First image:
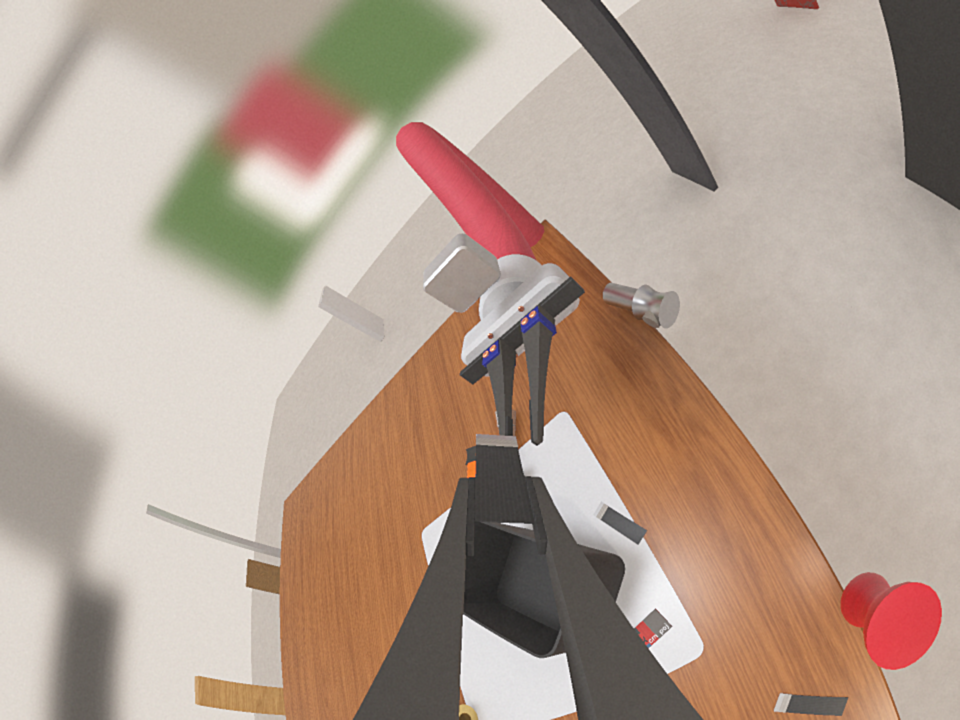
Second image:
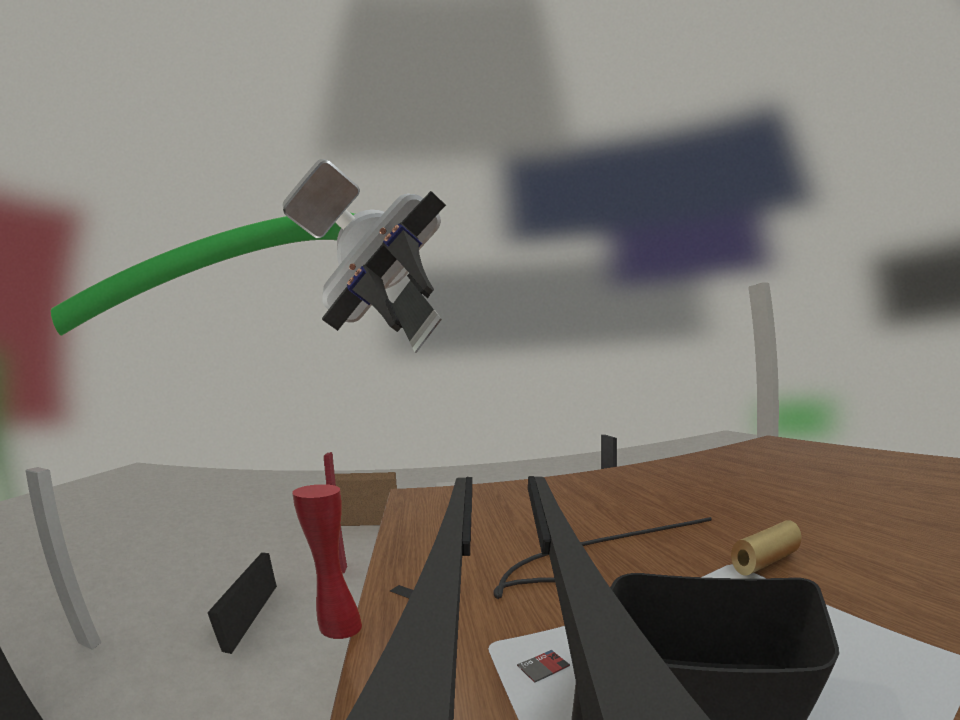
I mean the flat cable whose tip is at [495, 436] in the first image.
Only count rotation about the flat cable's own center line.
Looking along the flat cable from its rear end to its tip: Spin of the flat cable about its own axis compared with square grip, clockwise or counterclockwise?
clockwise
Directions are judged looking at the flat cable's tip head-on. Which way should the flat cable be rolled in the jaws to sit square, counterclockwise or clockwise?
clockwise
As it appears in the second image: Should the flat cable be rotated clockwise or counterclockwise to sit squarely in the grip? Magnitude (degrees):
clockwise, 4.3°
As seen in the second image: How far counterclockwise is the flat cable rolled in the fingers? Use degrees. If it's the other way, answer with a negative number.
4.3
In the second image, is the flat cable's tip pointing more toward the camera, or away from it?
toward
